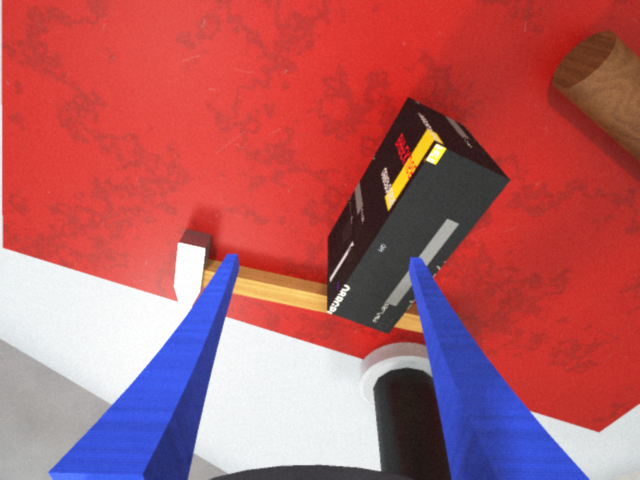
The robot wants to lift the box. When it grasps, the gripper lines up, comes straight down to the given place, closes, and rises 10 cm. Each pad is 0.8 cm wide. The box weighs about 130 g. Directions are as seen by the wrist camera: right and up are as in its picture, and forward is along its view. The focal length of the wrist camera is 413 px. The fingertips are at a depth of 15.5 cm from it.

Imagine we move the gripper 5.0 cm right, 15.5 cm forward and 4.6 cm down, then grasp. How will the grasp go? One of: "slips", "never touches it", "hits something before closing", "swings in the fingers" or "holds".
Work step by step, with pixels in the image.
Open fingertips: (345, 310) and (430, 312)
Their height above the table: 5.8 cm
Way in: clear.
Between the pads: nothing. They close 0.5 cm to the side of it.
Answer: never touches it
